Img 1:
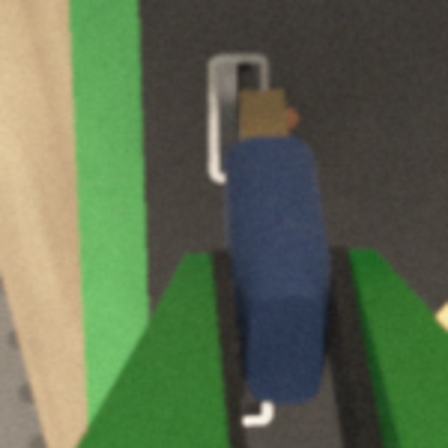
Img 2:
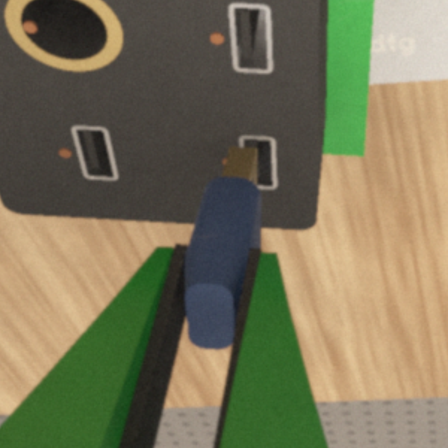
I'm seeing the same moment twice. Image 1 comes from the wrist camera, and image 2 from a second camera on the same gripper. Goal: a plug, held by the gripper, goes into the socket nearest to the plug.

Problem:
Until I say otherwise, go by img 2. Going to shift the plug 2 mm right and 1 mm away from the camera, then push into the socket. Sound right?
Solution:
No. Tilt the plug's tail end 2 degrees right and 15 degrees away from the camera, pivoting on its tip. Then make that move, and guide it straight in.

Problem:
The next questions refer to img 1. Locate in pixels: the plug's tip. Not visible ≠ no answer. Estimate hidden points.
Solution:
(260, 139)

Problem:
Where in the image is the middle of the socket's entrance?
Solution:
(239, 118)

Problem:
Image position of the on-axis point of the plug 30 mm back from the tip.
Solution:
(281, 313)

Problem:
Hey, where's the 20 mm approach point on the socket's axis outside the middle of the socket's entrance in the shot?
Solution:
(249, 174)

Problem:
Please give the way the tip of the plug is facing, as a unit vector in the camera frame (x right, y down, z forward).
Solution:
[-0.05, -0.59, 0.81]

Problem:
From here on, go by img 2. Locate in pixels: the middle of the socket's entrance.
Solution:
(258, 163)

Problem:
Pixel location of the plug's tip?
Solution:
(243, 176)

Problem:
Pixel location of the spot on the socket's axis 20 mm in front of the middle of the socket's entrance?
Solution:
(244, 256)

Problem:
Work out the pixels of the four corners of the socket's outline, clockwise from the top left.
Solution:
(243, 138), (271, 139), (273, 186), (246, 185)

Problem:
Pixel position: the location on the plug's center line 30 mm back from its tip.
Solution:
(216, 290)

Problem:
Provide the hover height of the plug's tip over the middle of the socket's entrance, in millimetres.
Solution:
4 mm

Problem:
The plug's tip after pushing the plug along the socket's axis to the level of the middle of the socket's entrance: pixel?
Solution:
(246, 158)

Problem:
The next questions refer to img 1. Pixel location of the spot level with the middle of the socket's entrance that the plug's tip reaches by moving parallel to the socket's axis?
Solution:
(258, 128)
